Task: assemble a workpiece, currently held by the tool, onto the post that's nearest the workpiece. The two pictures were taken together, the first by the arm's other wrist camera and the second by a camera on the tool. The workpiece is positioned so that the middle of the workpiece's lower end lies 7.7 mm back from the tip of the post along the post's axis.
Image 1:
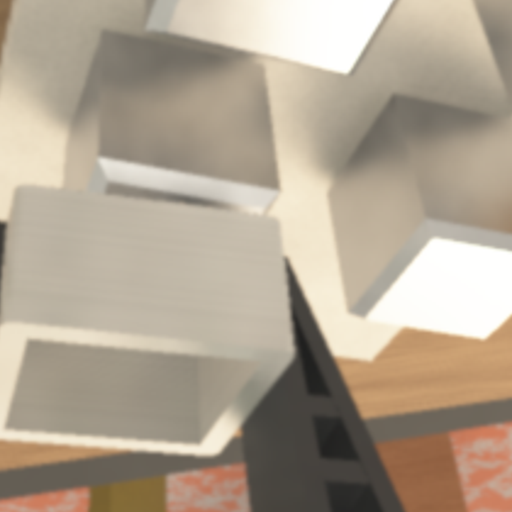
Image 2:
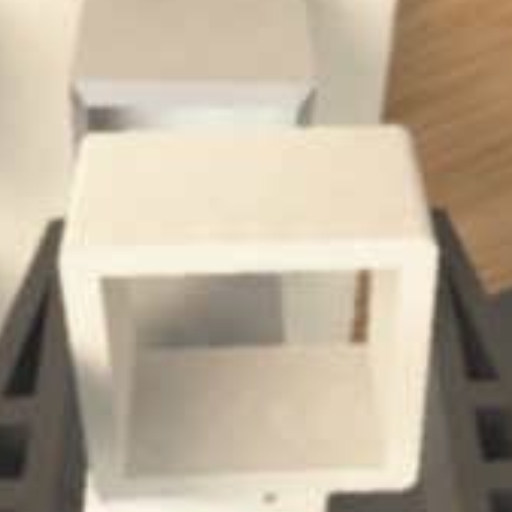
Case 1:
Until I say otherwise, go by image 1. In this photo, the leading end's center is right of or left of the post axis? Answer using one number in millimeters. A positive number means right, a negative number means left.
-5.2
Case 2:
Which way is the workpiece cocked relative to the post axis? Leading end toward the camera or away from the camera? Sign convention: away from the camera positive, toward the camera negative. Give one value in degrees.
-4
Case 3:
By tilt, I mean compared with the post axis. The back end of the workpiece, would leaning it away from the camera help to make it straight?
No
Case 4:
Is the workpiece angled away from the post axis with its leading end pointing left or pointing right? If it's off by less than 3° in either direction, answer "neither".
neither
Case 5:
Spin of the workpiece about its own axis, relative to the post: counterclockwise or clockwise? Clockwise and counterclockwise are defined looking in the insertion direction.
counterclockwise
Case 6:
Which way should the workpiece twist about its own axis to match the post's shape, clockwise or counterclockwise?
clockwise
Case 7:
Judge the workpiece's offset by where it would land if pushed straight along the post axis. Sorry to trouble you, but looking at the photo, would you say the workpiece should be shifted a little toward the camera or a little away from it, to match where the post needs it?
away
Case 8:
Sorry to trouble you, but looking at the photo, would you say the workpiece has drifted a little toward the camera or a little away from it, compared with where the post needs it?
toward
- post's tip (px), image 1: (164, 242)
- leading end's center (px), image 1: (125, 268)
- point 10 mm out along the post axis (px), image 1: (165, 302)
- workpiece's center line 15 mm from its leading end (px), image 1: (124, 374)
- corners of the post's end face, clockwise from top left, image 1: (108, 180), (264, 208), (211, 295), (72, 273)
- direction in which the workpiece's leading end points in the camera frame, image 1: [-0.01, -0.81, 0.59]
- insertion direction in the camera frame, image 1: [-0.02, -0.77, 0.64]
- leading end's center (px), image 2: (249, 256)
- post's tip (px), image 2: (191, 187)
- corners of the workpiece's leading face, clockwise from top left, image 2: (79, 131), (411, 123), (394, 362), (109, 371)
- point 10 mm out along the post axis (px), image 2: (190, 250)
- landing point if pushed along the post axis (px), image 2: (248, 209)
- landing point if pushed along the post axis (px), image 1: (126, 222)
